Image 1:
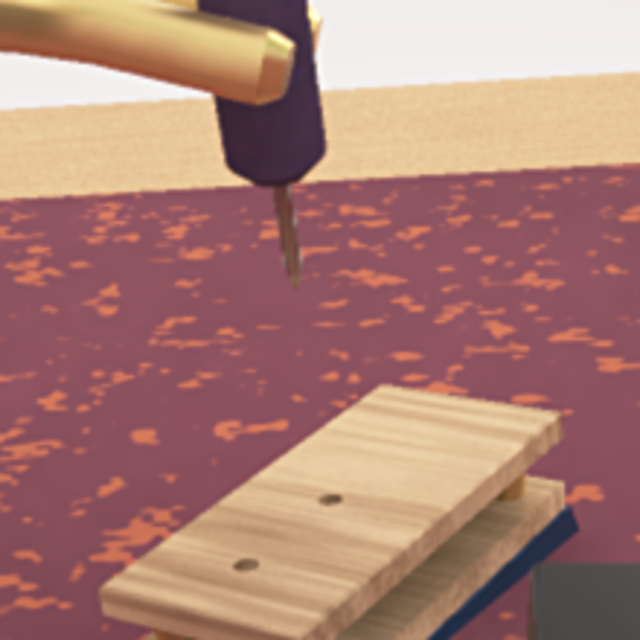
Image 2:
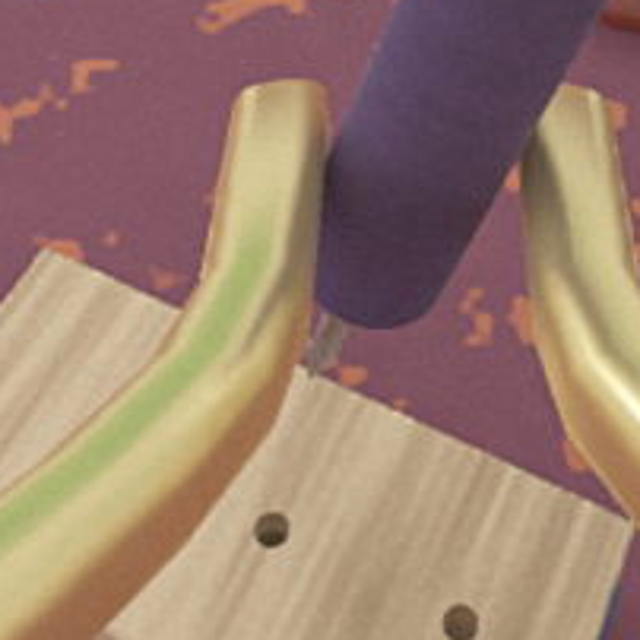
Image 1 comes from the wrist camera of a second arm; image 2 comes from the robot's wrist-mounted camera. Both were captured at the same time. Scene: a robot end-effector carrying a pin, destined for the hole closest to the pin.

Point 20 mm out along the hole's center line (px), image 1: (313, 340)
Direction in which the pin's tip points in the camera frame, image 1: [0.13, 0.72, 0.68]
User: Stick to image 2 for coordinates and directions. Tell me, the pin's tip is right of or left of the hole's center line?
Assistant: Right
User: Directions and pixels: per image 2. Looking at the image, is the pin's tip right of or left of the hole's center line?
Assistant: Right
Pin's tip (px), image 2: (309, 376)
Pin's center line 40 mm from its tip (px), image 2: (482, 34)
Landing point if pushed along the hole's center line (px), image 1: (320, 508)
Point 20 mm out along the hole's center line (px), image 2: (276, 411)
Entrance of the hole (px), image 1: (330, 499)
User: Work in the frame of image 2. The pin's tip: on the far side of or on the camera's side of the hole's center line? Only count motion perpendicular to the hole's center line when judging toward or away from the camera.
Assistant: Camera's side
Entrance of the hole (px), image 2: (272, 529)
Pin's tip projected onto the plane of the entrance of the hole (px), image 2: (299, 539)
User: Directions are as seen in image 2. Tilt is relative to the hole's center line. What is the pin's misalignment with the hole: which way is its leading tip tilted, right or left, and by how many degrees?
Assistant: Left, 12.7 degrees
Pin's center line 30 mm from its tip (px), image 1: (256, 26)
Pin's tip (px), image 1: (297, 289)
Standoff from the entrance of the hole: 26.8 mm
